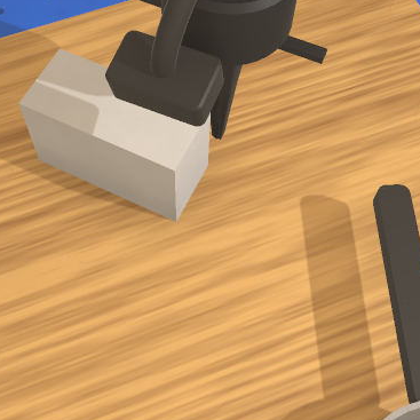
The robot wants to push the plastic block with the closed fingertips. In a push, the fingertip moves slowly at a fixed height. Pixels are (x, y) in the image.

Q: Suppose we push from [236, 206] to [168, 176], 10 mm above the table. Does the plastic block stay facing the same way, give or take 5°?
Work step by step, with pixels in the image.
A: In the image, it goes mostly left.
The center of mass is at [118, 136]. Projected to the push's height, it's at [122, 155].
The push's line passes through the center of mass.
Pushing left, through the center of mass, slides it with almost no turn.
Answer: Yes.
